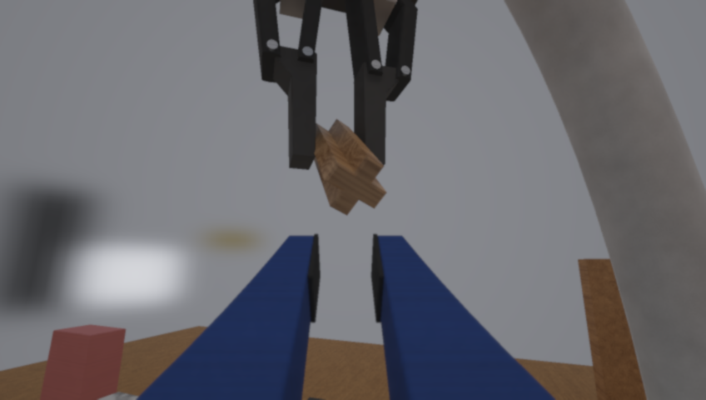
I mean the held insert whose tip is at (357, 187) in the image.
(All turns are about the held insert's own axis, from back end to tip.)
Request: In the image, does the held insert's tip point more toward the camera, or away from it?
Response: Toward
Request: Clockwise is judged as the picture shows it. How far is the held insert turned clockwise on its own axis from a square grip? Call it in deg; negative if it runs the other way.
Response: 26
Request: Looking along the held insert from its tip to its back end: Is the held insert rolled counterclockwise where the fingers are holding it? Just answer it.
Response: No
